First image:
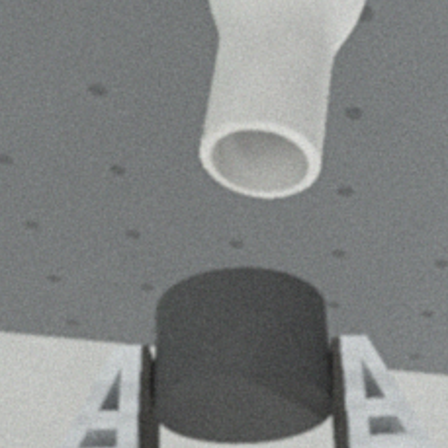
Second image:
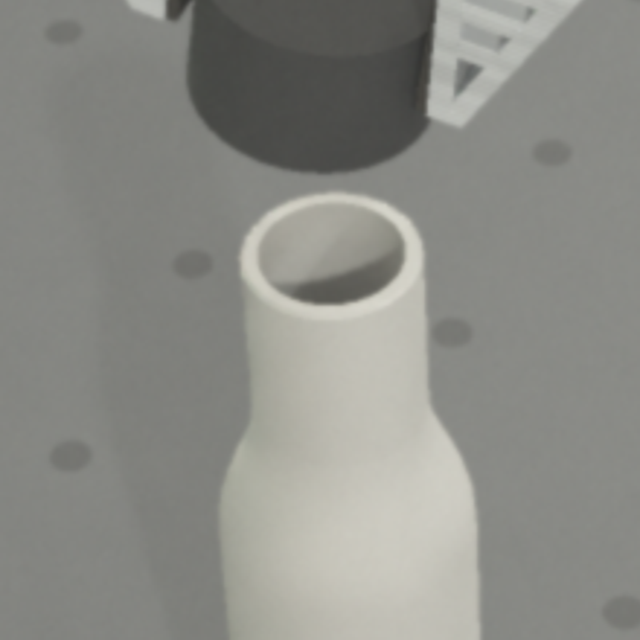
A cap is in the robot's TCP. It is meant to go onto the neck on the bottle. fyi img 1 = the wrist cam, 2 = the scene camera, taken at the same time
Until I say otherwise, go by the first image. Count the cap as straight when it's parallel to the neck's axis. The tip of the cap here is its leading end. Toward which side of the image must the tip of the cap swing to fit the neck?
Right

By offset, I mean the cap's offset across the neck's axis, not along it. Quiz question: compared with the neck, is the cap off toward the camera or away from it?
Away from it

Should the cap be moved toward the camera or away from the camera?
toward the camera
